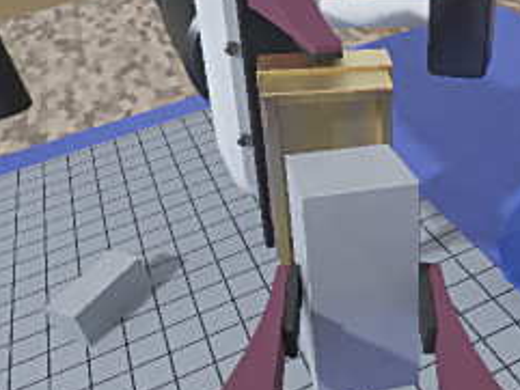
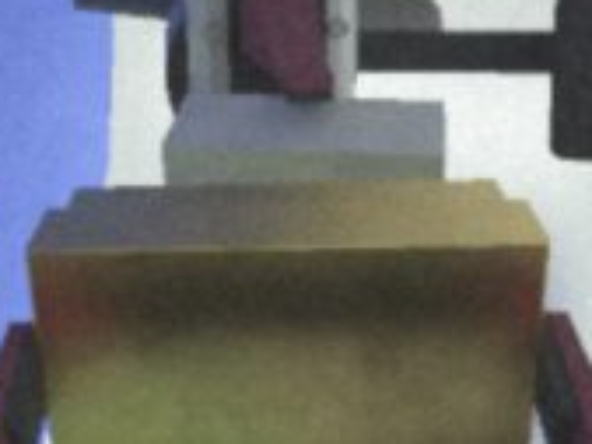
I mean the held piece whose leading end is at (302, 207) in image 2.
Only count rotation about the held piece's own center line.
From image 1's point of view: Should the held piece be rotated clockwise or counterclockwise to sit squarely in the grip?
Clockwise

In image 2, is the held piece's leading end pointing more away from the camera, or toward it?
Toward
